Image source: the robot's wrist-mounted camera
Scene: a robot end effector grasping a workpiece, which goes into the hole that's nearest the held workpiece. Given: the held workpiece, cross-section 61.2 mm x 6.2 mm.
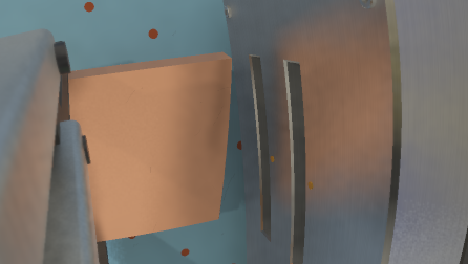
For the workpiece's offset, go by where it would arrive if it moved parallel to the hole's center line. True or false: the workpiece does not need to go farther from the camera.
True
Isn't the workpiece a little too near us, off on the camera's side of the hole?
No
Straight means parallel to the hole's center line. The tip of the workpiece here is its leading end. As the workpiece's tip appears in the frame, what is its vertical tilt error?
Tip tilted down
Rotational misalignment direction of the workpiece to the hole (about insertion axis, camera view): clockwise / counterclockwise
clockwise
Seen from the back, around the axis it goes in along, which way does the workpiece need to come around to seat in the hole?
Counterclockwise
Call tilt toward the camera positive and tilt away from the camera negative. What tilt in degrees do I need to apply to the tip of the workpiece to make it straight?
+5°
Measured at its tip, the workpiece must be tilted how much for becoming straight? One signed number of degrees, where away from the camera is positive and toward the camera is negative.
-5°
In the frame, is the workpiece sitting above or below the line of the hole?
Above
